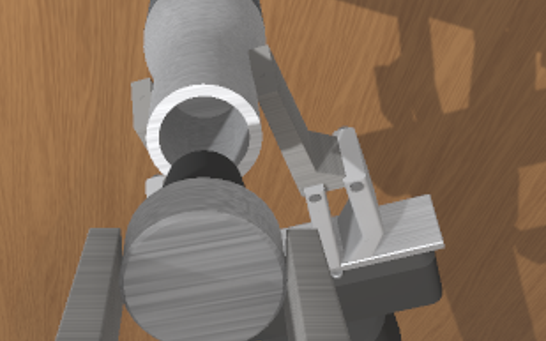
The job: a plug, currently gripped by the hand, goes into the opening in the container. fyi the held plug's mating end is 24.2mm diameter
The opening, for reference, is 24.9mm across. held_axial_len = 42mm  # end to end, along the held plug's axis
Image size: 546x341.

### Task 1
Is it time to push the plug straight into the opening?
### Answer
Yes. It's lined up and straight, so guide it straight in.
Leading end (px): (204, 184)
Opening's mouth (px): (204, 138)
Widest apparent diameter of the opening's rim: 91 px
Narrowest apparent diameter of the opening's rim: 82 px
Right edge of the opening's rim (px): (249, 138)
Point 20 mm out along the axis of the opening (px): (204, 172)
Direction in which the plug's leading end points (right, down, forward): [-0.01, -0.43, 0.90]
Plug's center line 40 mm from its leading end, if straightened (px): (203, 279)
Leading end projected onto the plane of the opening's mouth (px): (204, 138)
